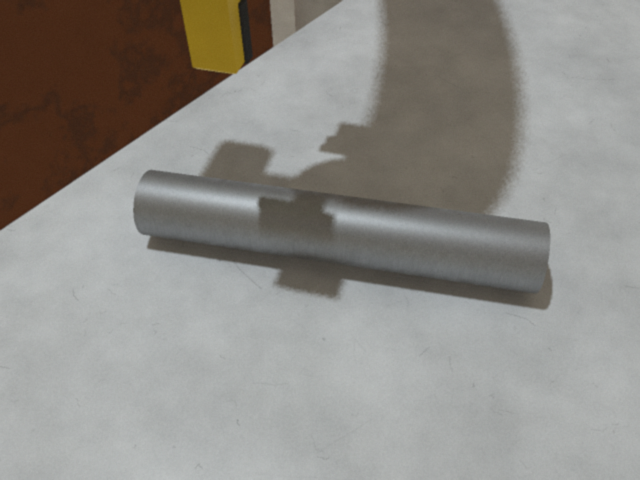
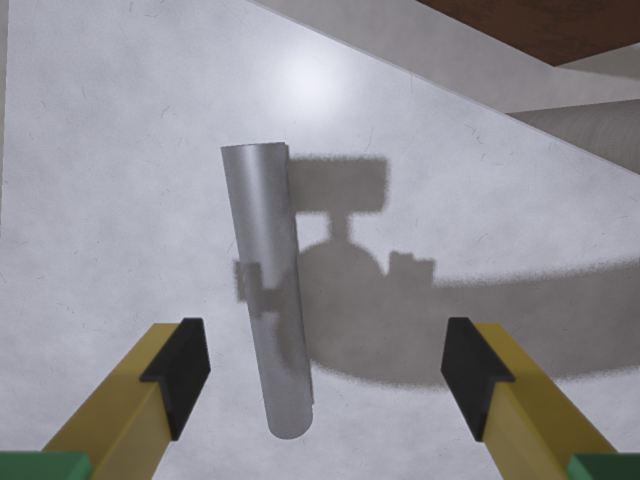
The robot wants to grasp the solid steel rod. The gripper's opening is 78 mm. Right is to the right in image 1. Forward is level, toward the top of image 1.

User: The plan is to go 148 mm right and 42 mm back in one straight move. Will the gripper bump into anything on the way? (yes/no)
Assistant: no
